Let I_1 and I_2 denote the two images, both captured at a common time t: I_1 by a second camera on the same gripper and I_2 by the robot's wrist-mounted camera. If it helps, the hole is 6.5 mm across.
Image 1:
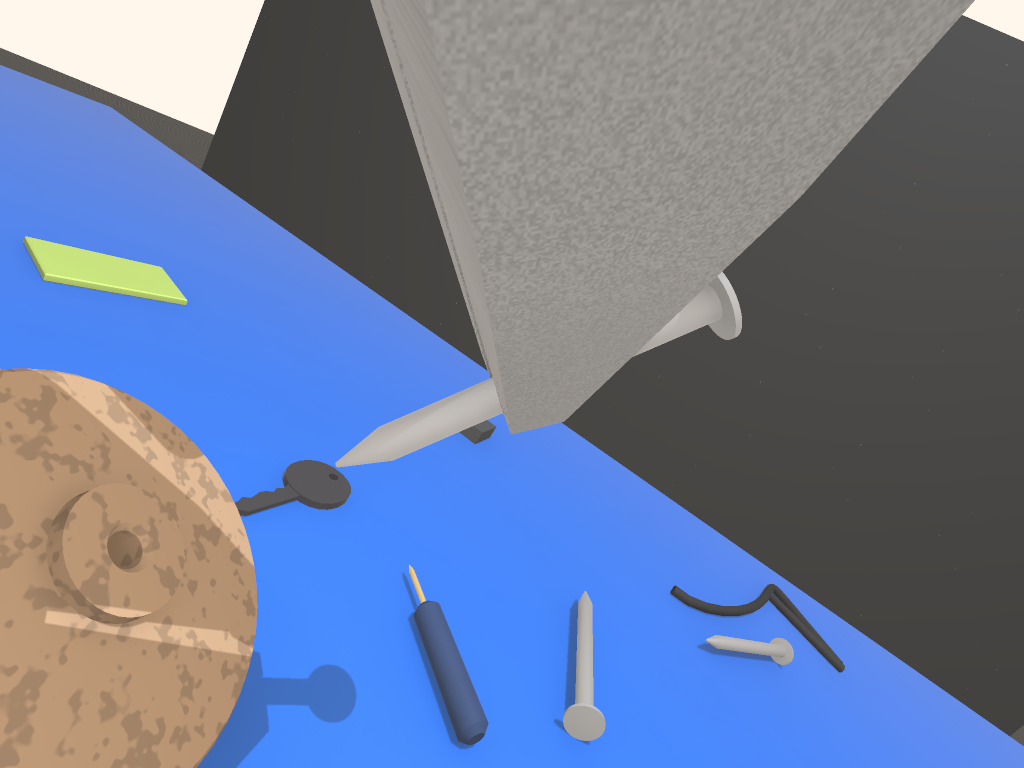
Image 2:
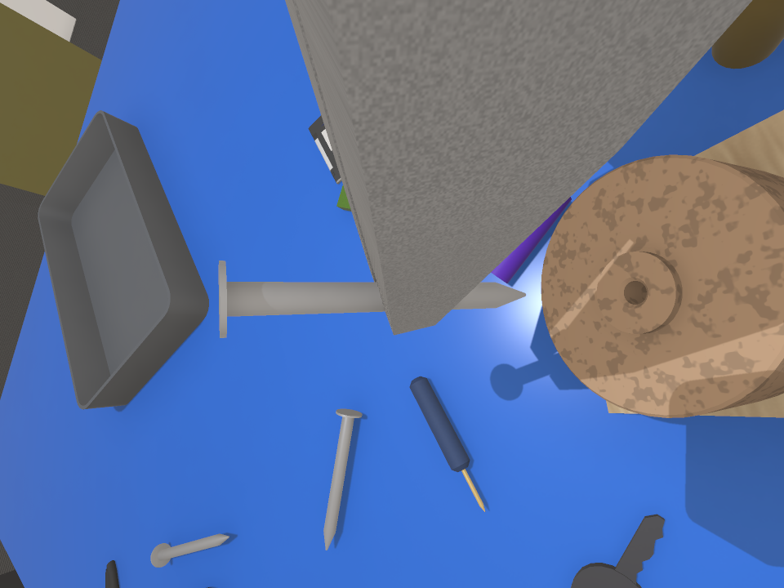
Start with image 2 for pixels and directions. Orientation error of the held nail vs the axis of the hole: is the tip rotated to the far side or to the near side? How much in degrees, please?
0°
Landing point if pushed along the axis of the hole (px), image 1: x=134, y=552
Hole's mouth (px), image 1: x=130, y=547
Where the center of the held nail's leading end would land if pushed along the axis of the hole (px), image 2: x=628, y=293
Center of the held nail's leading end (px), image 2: x=524, y=294
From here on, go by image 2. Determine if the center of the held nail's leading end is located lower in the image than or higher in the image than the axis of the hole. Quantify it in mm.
Lower, 0.1 mm
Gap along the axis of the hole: 37.0 mm
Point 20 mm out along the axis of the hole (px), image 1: x=239, y=499
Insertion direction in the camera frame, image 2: [0.91, -0.01, 0.41]
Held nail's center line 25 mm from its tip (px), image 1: x=477, y=403
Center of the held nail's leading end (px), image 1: x=336, y=465
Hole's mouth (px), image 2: x=632, y=292
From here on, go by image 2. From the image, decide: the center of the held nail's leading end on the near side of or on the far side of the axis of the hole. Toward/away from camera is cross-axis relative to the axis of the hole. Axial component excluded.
Far side
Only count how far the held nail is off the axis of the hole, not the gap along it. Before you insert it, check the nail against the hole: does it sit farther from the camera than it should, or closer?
Farther
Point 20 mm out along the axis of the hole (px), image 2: x=580, y=293
